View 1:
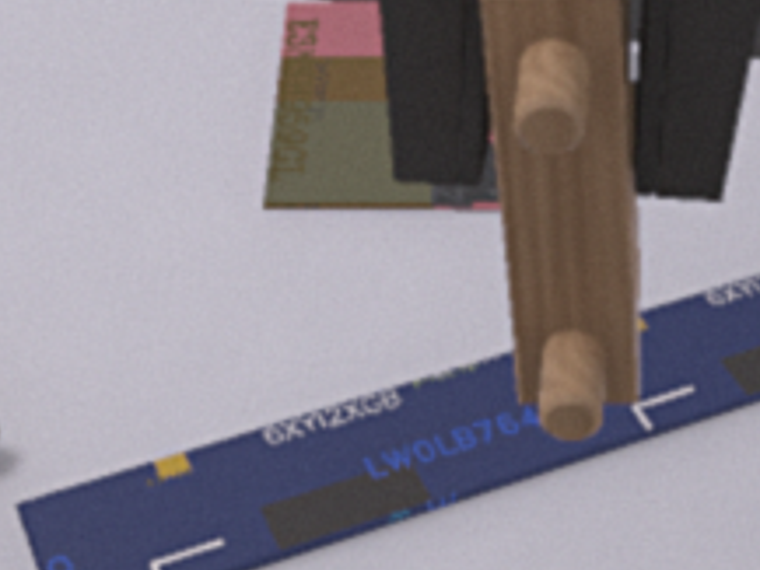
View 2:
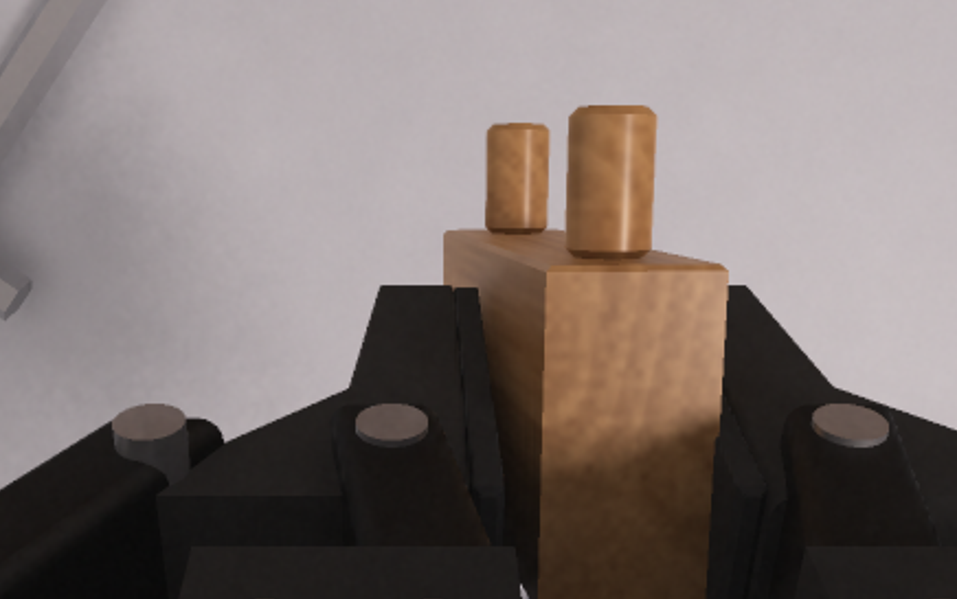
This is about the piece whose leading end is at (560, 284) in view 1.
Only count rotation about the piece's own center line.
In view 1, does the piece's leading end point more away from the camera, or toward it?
toward
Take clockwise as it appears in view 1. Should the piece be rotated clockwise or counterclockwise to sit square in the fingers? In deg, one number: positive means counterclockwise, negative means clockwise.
-6
